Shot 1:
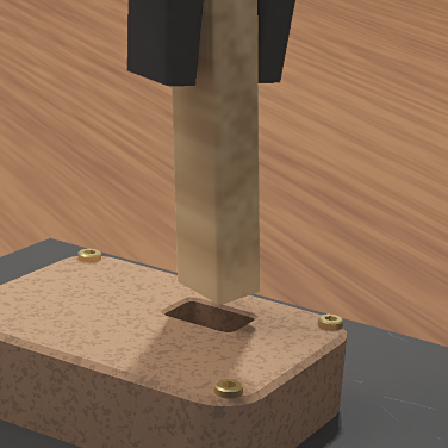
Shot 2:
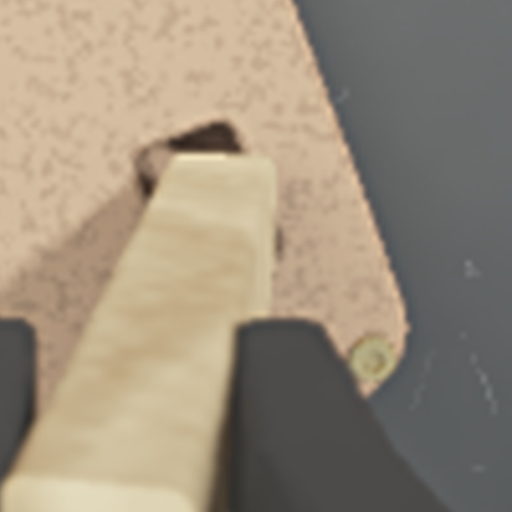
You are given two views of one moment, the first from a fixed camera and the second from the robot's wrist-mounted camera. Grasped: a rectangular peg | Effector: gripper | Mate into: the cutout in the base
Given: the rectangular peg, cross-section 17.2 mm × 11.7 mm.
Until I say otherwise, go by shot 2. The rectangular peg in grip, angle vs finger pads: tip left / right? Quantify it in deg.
9° right
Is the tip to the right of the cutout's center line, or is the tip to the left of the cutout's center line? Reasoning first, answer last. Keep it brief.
Tip at [220, 230], cutout at [206, 207]
Gap along the axis ≈ 6.8 mm
Pushed straight in, it lands at [220, 211]
Its miss has a component of 13.5 px right
Scale that way ≈ 8.72 px/mm
Offset = 13.5 / 8.72 = 1.5 mm
Answer: right
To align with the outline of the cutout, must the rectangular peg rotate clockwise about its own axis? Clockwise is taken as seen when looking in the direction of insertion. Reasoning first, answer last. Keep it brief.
Across its tip, its midline runs from [168, 226] to [274, 233]
Matched to the cutout, that would run from [171, 246] to [270, 213]
So it's rolled about 22° clockwise
Answer: no
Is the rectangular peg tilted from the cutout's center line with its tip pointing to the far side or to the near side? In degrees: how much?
0°
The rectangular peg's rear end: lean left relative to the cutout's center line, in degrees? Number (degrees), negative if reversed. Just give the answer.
+7
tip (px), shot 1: [218, 285]
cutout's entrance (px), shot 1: [209, 314]
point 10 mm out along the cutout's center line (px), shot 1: [212, 272]
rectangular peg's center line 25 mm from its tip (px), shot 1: [216, 180]
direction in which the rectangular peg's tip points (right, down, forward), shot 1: [-0.02, 0.94, 0.33]
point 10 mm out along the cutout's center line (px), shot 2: [206, 235]
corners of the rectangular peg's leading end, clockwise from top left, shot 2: [169, 152], [277, 157], [271, 305], [166, 299]
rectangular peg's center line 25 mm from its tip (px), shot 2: [193, 314]
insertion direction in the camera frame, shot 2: [0.07, -0.30, 0.95]
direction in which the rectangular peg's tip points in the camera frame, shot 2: [0.18, -0.30, 0.94]
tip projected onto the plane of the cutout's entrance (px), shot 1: [216, 313]
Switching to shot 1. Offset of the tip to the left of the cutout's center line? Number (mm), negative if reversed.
-1.5
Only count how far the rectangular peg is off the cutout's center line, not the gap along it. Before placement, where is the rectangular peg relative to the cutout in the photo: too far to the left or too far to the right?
It's too far to the right.
